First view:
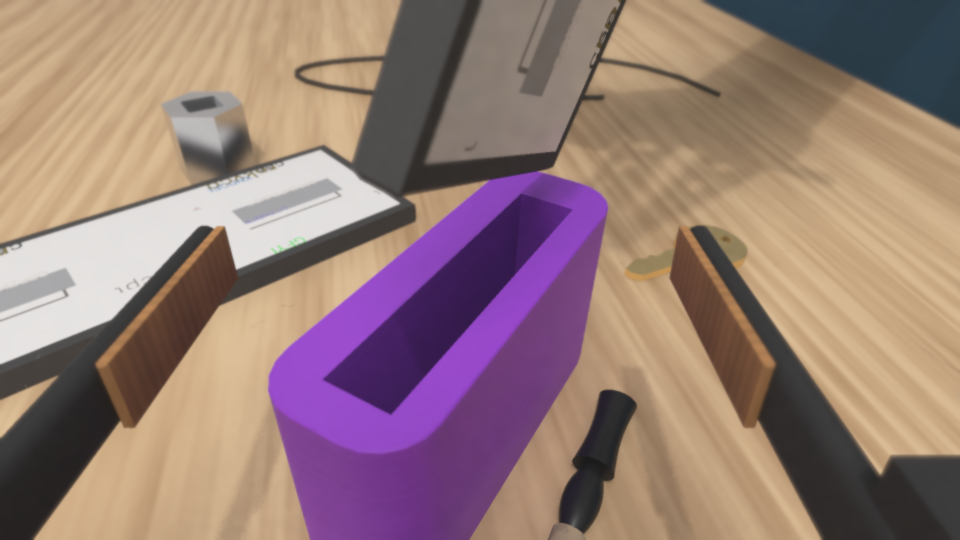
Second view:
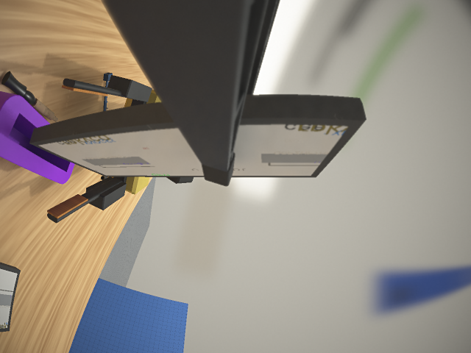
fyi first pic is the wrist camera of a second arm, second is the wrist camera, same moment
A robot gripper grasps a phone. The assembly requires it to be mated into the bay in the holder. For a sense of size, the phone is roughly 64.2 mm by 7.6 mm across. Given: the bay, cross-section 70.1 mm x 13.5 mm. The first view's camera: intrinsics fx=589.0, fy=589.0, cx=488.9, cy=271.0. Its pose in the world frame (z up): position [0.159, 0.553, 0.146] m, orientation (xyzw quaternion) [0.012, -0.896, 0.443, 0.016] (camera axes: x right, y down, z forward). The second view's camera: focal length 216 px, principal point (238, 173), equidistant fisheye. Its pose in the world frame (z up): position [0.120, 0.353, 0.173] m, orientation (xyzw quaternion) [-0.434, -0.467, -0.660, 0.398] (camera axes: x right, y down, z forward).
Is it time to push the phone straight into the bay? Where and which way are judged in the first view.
No. Swing the phone's tail end 19 deg to the left and 14 deg nearer to the camera, pivoting on its leading end. Then push it straight in.
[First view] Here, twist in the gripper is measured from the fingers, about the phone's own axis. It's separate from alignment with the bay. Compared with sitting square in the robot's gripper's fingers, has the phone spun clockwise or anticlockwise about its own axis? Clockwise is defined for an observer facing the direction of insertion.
Anticlockwise
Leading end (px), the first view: (477, 173)
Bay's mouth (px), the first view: (471, 278)
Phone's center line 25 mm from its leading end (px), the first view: (534, 27)
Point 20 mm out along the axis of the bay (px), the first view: (473, 188)
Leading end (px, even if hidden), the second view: (72, 156)
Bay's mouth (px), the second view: (46, 148)
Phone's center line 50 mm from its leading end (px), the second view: (138, 152)
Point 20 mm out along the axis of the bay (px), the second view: (68, 156)
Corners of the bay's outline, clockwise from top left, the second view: (19, 112), (72, 155), (66, 172), (8, 137)
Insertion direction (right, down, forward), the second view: [-0.94, -0.27, -0.19]
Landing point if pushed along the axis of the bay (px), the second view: (46, 147)
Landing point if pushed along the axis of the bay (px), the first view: (474, 278)
